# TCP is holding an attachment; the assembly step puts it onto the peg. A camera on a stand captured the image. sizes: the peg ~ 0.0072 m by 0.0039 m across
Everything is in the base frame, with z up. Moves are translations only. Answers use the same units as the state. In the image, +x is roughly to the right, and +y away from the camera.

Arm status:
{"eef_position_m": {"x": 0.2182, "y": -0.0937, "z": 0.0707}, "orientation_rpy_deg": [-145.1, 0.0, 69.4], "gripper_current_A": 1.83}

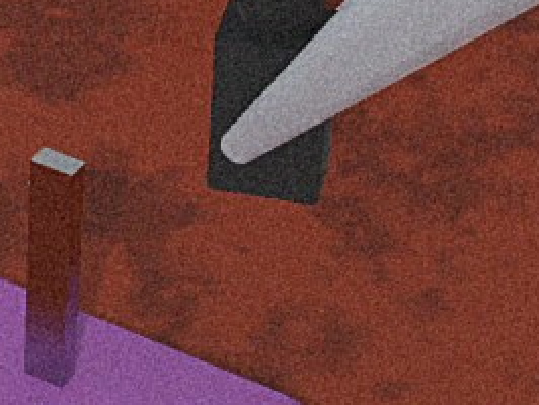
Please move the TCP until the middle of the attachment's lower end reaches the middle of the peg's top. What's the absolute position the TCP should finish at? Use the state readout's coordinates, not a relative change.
{"x": 0.1863, "y": -0.0825, "z": 0.0594}

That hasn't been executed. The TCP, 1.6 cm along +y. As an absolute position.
{"x": 0.2182, "y": -0.0777, "z": 0.0707}

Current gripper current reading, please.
1.83 A
